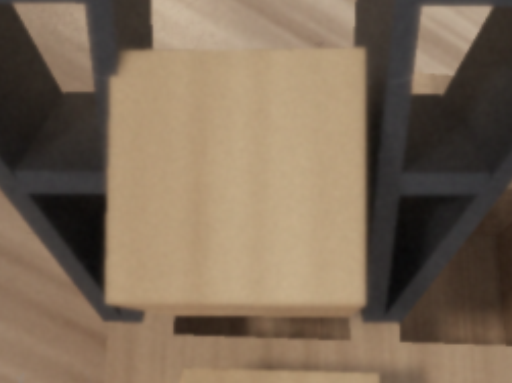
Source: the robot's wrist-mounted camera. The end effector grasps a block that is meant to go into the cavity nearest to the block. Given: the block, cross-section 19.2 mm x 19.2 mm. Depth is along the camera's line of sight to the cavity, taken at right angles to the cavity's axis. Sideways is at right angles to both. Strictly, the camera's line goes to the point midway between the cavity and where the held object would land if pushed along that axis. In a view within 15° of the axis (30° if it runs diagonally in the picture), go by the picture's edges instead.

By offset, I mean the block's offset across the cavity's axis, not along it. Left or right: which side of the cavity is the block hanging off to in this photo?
left
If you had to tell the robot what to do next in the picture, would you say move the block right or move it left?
I'd say move it right.
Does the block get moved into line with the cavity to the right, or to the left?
right
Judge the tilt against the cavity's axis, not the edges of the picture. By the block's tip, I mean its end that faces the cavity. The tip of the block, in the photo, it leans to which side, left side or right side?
right
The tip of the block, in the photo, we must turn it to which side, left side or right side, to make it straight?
left
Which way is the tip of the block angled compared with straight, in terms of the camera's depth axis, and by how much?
Away from the camera, 16.8°
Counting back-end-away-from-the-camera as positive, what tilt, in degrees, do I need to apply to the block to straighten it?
16.8 degrees
